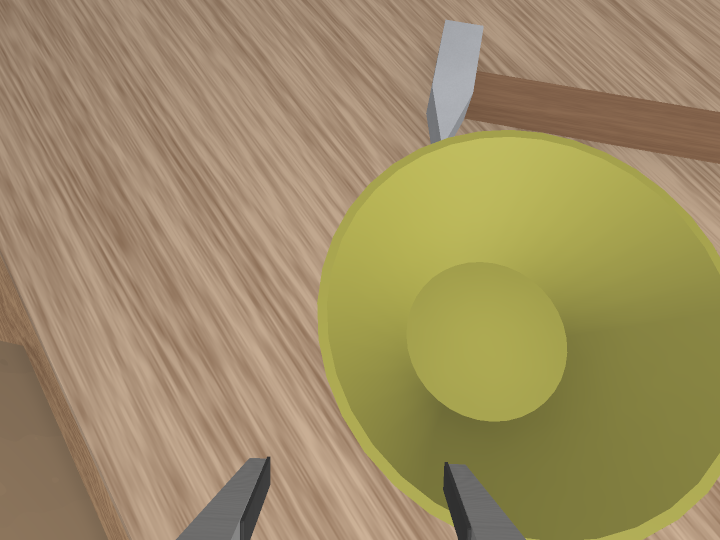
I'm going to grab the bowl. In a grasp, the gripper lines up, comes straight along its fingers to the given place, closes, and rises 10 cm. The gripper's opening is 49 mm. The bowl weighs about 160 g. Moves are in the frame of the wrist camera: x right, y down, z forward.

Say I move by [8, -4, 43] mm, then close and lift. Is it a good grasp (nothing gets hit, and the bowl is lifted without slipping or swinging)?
No.

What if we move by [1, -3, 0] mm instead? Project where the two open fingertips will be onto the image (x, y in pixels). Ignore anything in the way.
[273, 458] and [446, 463]
